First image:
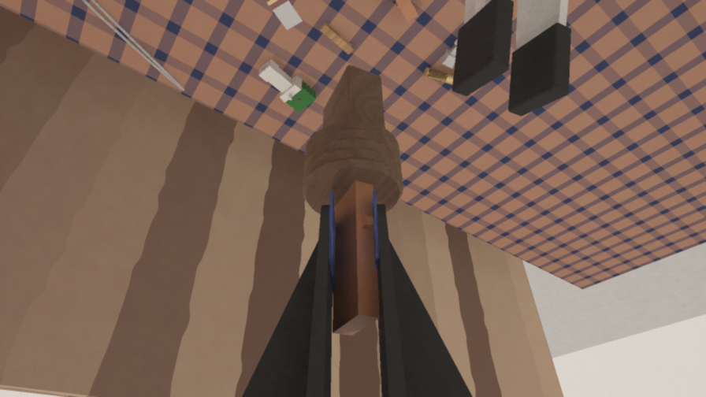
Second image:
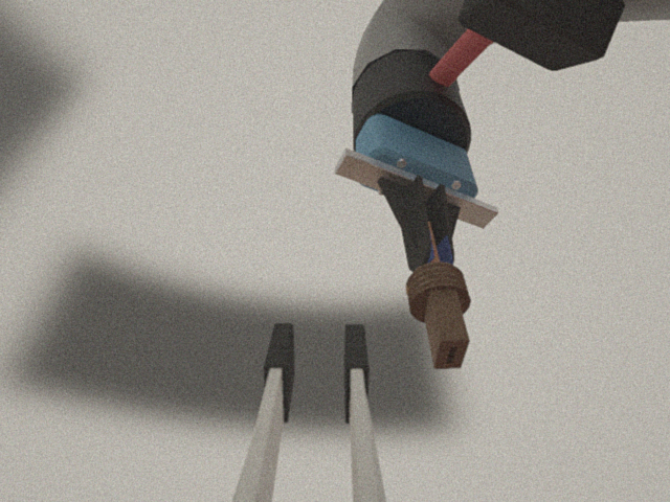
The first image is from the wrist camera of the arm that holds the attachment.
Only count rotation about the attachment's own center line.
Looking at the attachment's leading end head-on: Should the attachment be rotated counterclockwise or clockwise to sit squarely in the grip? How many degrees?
Clockwise, 25.4°
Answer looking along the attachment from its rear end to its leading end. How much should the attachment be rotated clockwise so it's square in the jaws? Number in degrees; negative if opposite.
-25.4
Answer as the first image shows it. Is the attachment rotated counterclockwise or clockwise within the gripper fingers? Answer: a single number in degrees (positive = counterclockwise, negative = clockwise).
-25.4
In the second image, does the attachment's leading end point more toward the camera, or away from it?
Toward
